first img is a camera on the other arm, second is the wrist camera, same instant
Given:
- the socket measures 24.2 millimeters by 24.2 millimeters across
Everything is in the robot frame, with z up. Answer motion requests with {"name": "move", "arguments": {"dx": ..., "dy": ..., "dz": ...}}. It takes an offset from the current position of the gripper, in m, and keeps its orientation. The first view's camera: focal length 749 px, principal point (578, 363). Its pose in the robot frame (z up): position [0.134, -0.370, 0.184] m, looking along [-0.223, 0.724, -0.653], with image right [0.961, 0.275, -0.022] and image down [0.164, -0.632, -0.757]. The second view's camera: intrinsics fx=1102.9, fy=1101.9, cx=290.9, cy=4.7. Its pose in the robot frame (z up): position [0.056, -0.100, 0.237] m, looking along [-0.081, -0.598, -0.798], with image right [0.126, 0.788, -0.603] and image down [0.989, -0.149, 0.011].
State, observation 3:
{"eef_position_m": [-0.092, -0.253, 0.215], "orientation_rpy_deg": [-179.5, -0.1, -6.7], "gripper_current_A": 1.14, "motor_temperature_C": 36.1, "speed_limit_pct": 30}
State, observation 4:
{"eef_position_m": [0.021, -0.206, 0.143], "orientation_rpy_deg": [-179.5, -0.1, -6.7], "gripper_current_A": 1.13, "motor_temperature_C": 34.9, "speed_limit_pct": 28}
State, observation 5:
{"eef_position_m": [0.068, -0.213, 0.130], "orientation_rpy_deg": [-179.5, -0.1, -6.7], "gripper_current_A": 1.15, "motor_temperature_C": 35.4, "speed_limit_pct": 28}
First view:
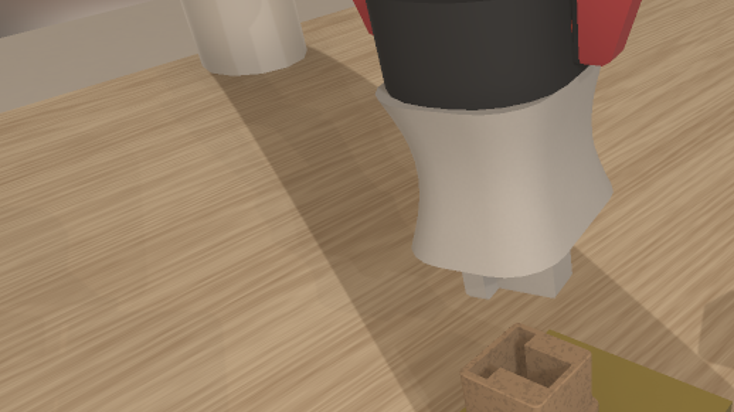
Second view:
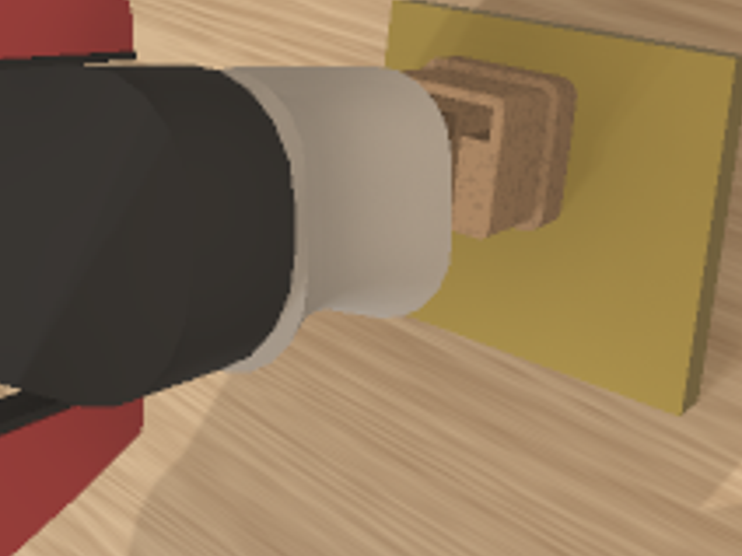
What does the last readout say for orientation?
[-179.5, -0.1, -6.7]
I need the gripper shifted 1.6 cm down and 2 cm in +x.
{"name": "move", "arguments": {"dx": 0.020, "dy": 0.000, "dz": -0.016}}
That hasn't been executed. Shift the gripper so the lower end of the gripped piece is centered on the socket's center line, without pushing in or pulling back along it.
{"name": "move", "arguments": {"dx": -0.001, "dy": -0.002, "dz": 0.000}}
